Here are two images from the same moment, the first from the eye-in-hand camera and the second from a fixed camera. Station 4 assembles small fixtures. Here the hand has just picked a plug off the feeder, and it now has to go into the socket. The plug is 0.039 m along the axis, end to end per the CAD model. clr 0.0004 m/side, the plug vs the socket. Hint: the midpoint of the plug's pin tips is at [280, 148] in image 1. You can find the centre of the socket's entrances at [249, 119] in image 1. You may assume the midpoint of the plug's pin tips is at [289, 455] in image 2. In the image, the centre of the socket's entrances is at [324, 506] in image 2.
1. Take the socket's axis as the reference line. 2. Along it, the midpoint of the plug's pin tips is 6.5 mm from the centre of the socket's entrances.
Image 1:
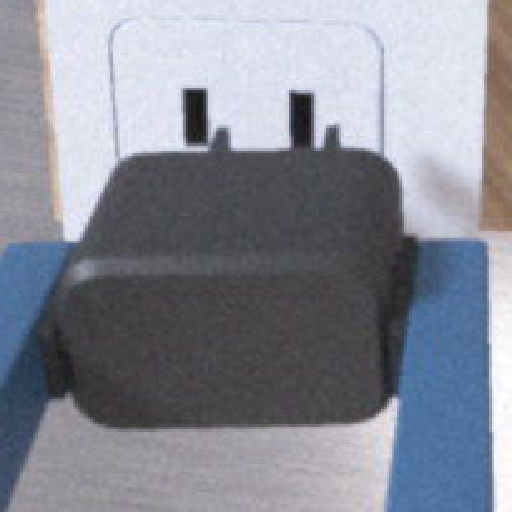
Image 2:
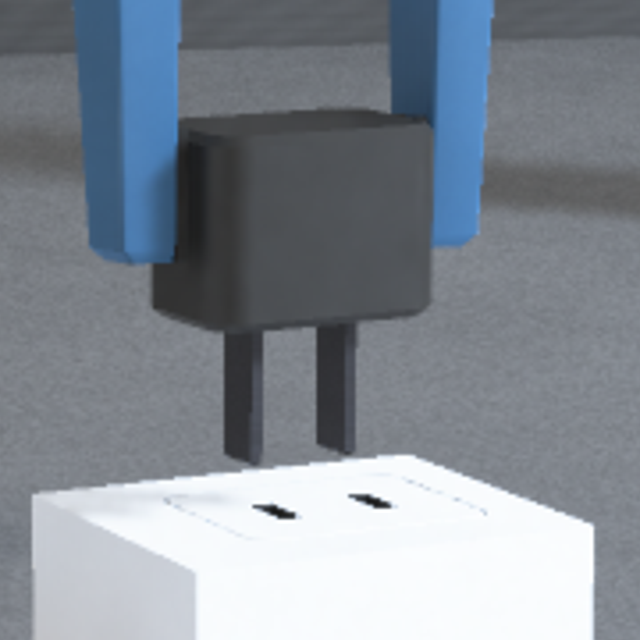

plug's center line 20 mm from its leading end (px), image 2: [291, 287]
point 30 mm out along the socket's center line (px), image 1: [206, 253]

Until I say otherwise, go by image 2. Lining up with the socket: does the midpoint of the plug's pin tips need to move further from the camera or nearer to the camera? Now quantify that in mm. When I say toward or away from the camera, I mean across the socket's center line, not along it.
1.8 mm further
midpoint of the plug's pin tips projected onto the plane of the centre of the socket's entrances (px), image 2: [288, 509]

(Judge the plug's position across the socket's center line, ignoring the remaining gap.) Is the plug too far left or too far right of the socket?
left

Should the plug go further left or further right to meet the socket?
right
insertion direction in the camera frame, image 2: [-0.01, 0.99, 0.17]
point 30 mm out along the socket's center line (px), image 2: [327, 255]
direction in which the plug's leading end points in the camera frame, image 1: [-0.02, -0.38, 0.92]

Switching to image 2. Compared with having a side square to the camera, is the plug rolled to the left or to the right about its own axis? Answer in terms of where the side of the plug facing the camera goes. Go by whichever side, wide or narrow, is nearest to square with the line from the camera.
right

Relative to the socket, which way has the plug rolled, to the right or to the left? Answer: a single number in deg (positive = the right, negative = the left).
+3.2
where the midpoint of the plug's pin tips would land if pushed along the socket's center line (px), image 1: [287, 123]
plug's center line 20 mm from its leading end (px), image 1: [255, 239]

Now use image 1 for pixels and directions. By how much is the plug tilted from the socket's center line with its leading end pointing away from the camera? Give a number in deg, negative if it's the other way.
-0.1
